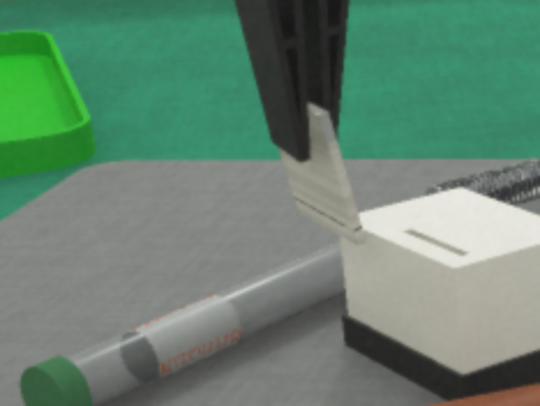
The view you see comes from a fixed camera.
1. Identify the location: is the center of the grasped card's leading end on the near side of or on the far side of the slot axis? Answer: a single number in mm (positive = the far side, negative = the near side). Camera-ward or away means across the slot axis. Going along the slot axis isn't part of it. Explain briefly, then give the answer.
Lower end at (332, 227), slot at (435, 242)
Gap along the axis ≈ 6.0 mm
Pushed straight in, it lands at (335, 253)
Its miss has a component of 2.6 px to the near side
Scale that way ≈ 1.41 px/mm
Offset = 2.6 / 1.41 = 1.8 mm
So: -1.8
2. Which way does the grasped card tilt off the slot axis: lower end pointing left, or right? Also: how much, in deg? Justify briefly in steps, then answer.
Lower end at (332, 227)
10 mm back along its center line: (320, 188)
If it were straight, that would be at (327, 183)
The difference has a component of 7.3 px left
At about 4.67 px/mm, that's 7.3 / 4.67 = 1.6 mm
Its tail end leans asin(1.6 / 10) = 9° that way, so its lower end points right
So: Right, 9°
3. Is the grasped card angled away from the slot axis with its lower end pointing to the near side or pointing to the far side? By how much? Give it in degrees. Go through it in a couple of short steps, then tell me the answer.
If it were straight, the grasped card would be seen about 73° from end-on
It's seen about 60° from end-on
Its tail end leans 73 - 60 = 13° to the near side, so its lower end points to the far side
So: Far side, 13°
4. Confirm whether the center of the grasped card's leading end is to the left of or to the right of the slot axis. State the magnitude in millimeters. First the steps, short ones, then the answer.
Lower end at (332, 227), slot at (435, 242)
Gap along the axis ≈ 6.0 mm
Pushed straight in, it lands at (335, 253)
Its miss has a component of 100.9 px left
Scale that way ≈ 4.52 px/mm
Offset = 100.9 / 4.52 = 22.3 mm
So: Left, 22.3 mm
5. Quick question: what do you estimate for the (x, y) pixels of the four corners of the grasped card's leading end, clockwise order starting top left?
(299, 213), (306, 208), (366, 242), (358, 246)
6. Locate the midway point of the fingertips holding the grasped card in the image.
(304, 146)
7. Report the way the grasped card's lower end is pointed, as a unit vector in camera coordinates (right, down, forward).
[0.16, 0.78, 0.61]
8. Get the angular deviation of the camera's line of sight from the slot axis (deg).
72°
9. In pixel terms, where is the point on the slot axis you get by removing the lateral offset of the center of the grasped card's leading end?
(433, 216)
